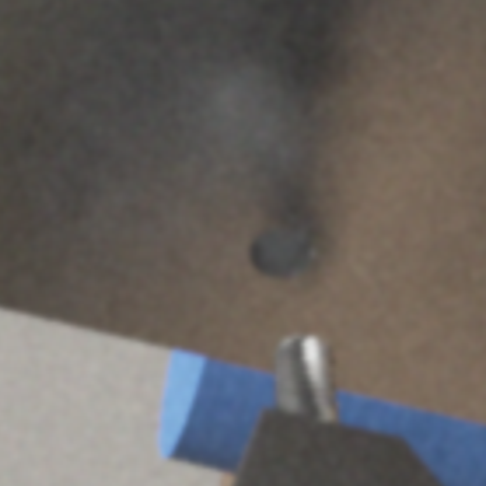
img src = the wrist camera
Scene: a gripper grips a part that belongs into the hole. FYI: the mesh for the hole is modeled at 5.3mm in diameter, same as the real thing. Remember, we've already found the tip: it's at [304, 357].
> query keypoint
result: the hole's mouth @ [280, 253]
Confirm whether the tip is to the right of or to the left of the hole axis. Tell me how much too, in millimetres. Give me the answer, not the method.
Right, 1.9 mm
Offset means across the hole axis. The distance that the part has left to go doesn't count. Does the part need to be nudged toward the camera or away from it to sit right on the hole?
Toward it
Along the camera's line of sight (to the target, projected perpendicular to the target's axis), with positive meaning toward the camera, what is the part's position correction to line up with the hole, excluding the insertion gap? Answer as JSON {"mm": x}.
{"mm": 5.8}
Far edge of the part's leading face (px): [304, 381]
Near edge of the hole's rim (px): [280, 228]
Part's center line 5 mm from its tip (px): [306, 401]
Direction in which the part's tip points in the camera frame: [-0.02, -0.36, 0.93]
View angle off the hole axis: 40°
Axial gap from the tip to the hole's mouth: 5.9 mm
